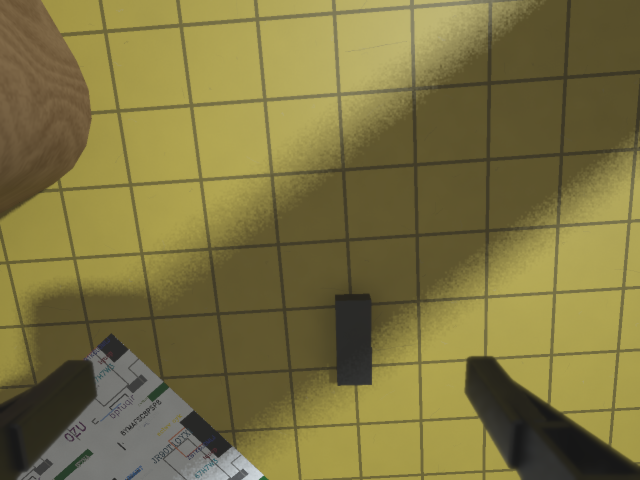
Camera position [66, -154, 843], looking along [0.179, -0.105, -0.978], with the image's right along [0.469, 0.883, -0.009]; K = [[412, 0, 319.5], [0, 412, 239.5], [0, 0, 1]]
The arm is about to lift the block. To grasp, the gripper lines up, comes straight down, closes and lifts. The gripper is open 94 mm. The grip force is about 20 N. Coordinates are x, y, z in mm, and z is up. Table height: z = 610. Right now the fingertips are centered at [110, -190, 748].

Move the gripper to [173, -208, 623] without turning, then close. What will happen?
The fingers miss it, and close on air.

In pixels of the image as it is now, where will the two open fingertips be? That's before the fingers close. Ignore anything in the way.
[247, 363] and [409, 361]
